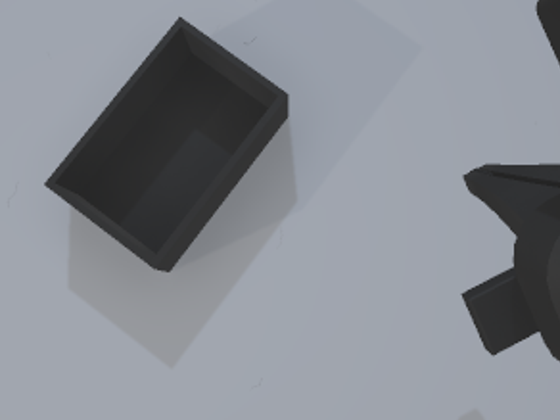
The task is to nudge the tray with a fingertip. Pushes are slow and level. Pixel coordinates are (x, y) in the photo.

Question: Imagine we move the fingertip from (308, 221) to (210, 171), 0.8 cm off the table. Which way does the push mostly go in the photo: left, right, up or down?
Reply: left

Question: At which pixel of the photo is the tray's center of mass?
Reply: (175, 149)

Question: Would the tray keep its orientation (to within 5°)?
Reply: Yes
